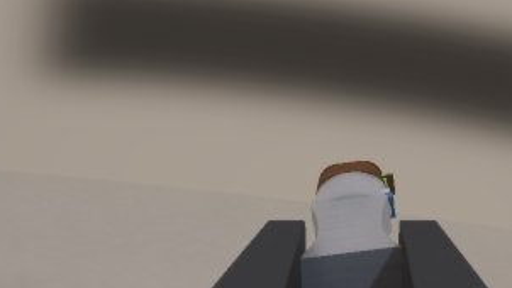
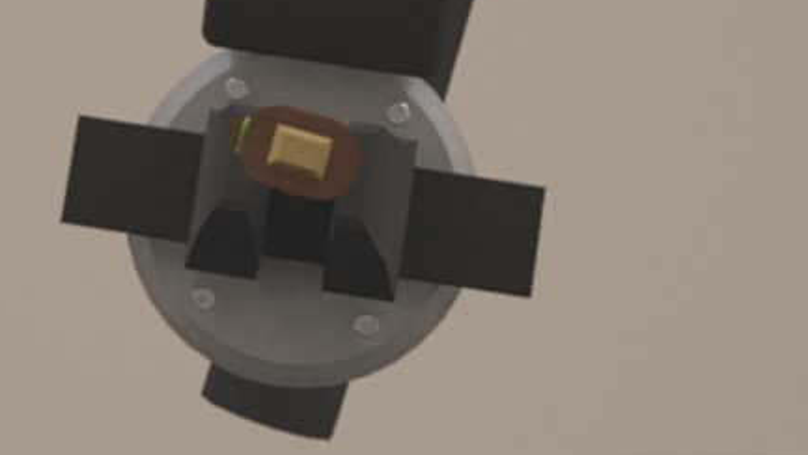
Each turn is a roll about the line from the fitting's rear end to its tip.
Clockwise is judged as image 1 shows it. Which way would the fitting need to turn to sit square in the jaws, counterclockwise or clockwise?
clockwise

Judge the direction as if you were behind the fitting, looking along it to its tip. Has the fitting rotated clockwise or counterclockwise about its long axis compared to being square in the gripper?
counterclockwise

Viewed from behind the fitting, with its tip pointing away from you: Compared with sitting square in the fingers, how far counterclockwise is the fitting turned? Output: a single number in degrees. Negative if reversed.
7

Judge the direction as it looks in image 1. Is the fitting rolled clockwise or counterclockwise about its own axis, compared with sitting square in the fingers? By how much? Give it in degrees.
counterclockwise, 7 degrees
